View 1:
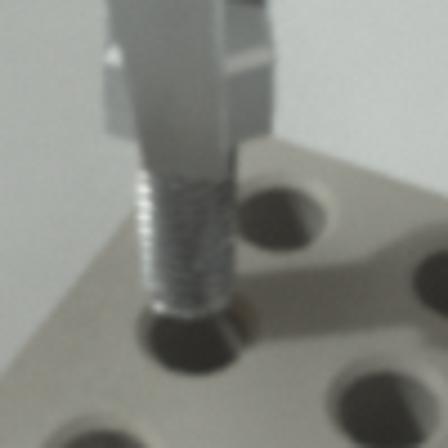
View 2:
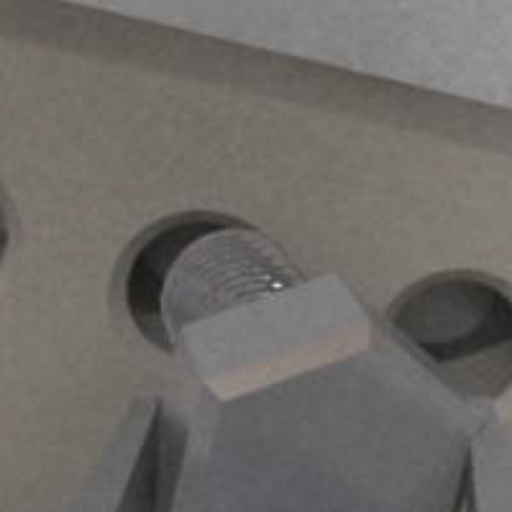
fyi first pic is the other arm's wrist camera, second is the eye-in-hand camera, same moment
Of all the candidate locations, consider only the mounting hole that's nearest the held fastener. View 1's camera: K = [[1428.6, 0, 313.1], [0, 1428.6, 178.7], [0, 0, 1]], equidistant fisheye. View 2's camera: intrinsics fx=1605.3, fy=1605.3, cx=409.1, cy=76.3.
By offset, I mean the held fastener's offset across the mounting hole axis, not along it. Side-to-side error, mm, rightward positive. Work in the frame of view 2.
3.5 mm
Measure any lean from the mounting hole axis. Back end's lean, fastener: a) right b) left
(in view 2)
a
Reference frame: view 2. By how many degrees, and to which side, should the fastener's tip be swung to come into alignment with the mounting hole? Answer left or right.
10 degrees, right
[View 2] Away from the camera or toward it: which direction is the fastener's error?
Toward the camera.
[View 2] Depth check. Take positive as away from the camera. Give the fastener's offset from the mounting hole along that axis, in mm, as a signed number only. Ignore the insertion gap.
-2.5
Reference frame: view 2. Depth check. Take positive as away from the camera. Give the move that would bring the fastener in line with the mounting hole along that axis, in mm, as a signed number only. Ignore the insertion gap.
+2.5
